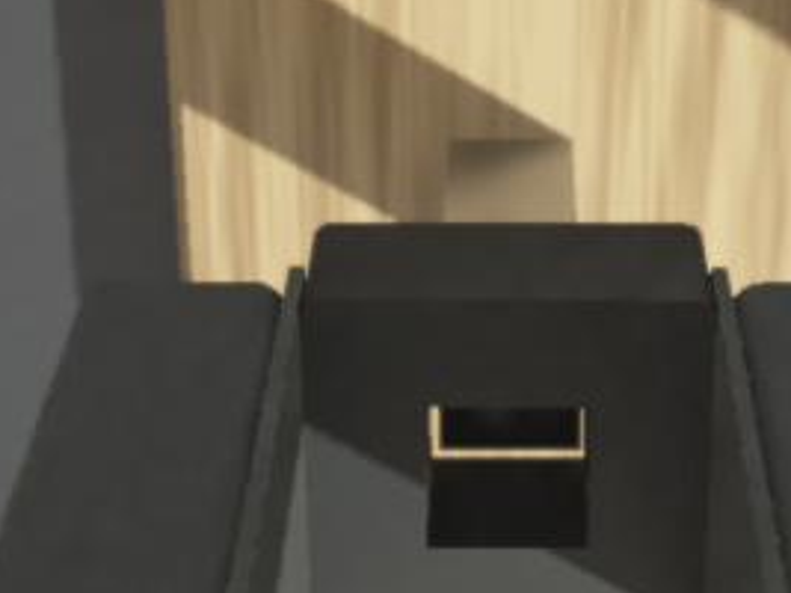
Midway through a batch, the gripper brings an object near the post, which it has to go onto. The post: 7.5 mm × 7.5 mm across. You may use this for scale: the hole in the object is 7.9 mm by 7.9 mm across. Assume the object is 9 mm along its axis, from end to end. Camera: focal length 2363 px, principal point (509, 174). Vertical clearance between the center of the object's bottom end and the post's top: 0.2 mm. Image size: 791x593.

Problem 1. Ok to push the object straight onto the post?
Yes. It's lined up and straight, so guide it straight on.
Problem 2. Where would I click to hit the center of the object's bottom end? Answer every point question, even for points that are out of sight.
(507, 390)
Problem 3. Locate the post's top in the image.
(510, 388)
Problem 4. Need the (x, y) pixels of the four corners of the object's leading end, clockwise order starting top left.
(312, 219), (703, 220), (690, 550), (324, 549)
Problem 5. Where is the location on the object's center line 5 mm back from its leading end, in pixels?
(507, 440)
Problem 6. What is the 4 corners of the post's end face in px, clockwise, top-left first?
(437, 324), (583, 324), (581, 451), (438, 451)
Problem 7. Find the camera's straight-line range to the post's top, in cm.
12.3 cm
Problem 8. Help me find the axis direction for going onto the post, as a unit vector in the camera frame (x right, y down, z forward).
[0.00, -0.41, 0.91]
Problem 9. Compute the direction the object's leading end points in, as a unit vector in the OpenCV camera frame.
[0.00, -0.42, 0.91]
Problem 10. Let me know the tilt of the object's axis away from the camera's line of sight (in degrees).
30°
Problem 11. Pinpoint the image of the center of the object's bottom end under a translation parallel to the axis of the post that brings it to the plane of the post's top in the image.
(507, 388)
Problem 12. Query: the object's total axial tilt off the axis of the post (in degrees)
0°
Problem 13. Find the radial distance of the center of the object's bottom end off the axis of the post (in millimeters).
0 mm
